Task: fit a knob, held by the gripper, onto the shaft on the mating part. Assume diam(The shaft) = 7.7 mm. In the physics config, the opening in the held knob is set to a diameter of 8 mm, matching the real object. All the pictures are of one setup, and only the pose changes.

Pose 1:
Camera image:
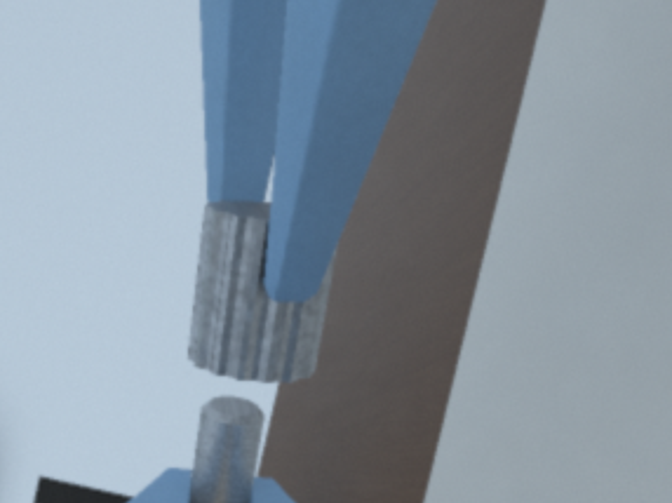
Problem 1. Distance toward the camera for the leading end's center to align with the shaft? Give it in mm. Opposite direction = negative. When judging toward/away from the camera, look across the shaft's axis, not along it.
0.3

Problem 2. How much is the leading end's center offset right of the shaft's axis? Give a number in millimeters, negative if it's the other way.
1.2

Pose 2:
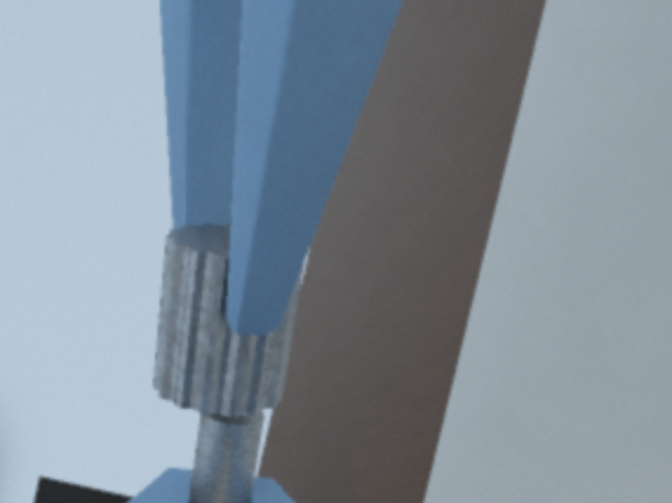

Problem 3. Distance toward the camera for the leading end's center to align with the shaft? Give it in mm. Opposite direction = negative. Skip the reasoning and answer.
-3.4

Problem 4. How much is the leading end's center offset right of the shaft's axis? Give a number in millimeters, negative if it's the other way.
-2.2

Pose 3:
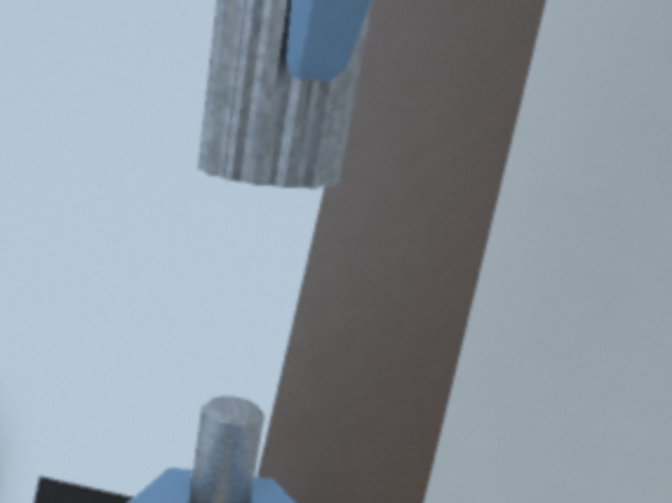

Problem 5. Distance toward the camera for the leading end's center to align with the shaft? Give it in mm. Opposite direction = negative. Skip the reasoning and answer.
0.1

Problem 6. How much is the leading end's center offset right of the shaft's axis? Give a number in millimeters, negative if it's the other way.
-0.1

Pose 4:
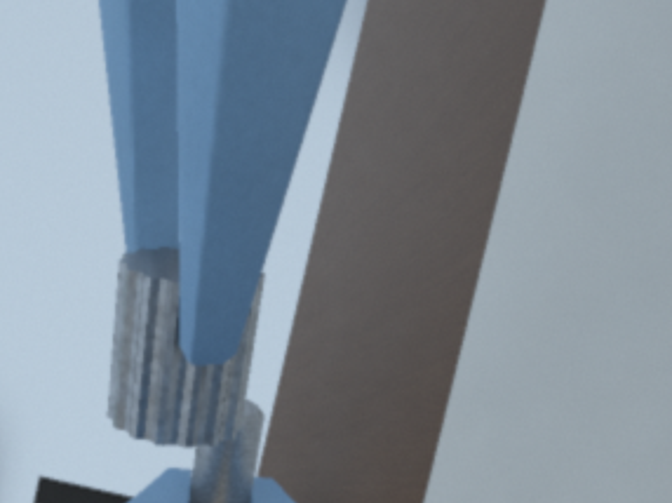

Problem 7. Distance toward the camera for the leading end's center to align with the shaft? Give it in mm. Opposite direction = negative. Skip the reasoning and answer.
-9.5

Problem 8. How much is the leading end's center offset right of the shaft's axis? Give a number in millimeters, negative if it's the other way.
-6.6

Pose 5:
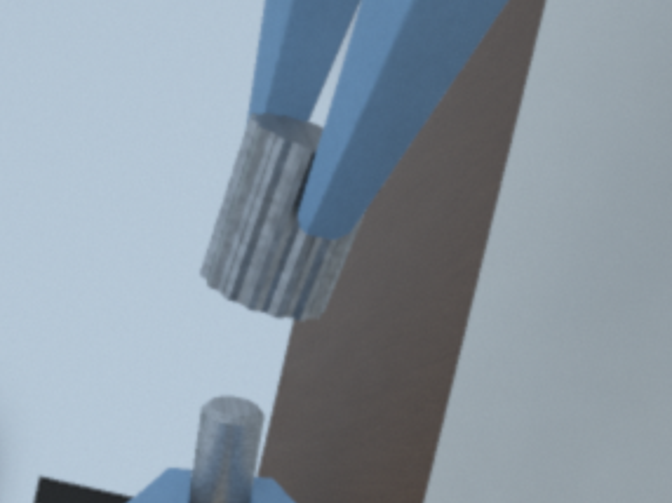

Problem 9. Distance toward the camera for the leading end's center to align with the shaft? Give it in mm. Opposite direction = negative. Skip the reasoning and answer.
2.0

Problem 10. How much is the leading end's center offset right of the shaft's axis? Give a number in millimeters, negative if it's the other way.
1.2
